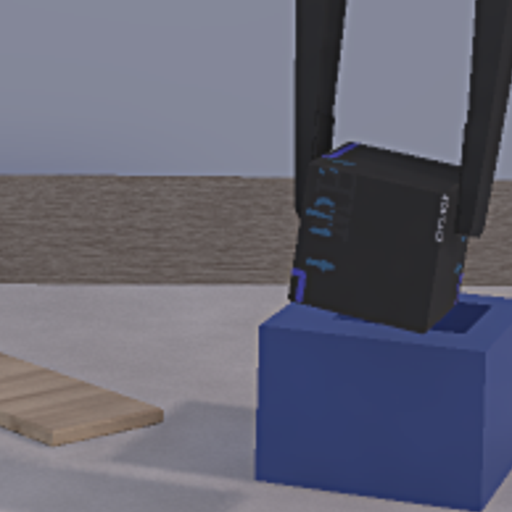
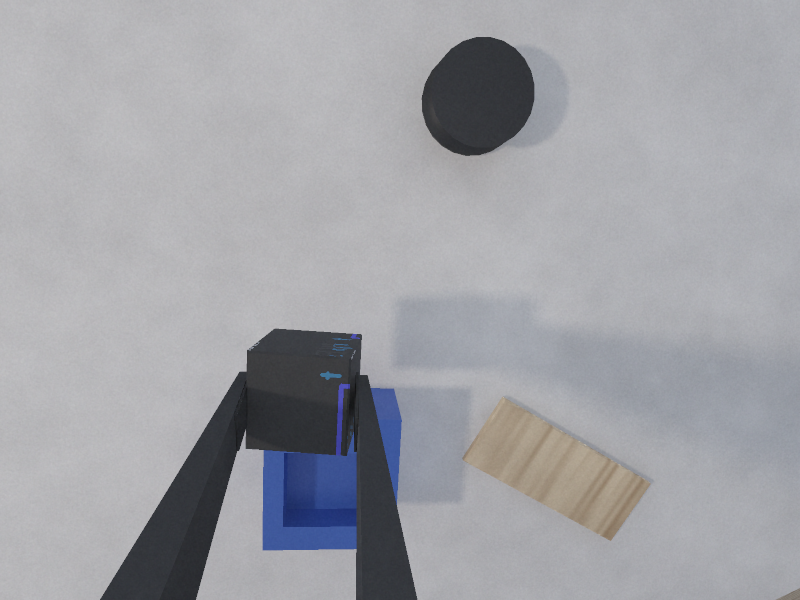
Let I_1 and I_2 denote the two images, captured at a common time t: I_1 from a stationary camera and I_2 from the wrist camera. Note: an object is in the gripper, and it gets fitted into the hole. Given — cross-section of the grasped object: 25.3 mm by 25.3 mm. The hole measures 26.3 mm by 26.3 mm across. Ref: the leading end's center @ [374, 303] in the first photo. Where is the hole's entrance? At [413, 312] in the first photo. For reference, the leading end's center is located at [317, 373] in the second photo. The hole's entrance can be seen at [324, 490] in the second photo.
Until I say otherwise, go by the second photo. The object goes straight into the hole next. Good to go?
Not yet. Swing the object's back end 7.3° to the right, pivoting on its leading end. Move the object 7 mm to the right and 43 mm further from the camera. Then guide it straight in.
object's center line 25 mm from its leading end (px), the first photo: [395, 168]
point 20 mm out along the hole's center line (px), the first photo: [416, 211]
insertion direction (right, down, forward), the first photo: [-0.03, 1.00, -0.01]
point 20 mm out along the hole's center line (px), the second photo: [320, 527]
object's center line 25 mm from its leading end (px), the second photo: [297, 403]
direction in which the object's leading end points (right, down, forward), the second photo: [0.03, -0.16, 0.99]
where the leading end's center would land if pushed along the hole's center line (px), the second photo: [319, 362]
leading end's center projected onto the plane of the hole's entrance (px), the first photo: [372, 364]
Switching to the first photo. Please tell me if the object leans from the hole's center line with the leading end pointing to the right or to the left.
left
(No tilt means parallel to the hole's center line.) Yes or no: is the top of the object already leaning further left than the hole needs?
no
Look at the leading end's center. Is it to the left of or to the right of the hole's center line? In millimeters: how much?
left, 8 mm
